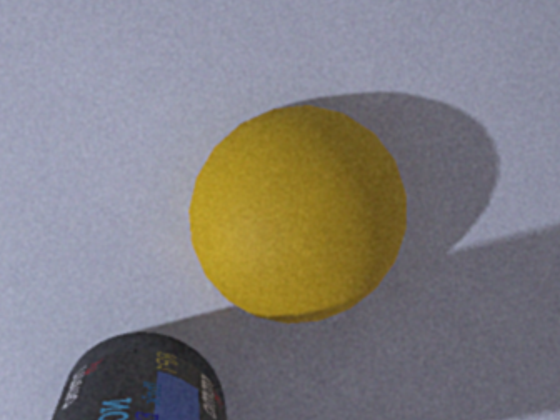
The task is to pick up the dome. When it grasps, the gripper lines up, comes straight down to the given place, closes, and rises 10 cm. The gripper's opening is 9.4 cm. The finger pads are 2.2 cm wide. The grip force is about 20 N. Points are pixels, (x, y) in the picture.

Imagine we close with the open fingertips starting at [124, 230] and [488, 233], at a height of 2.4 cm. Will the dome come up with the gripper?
No
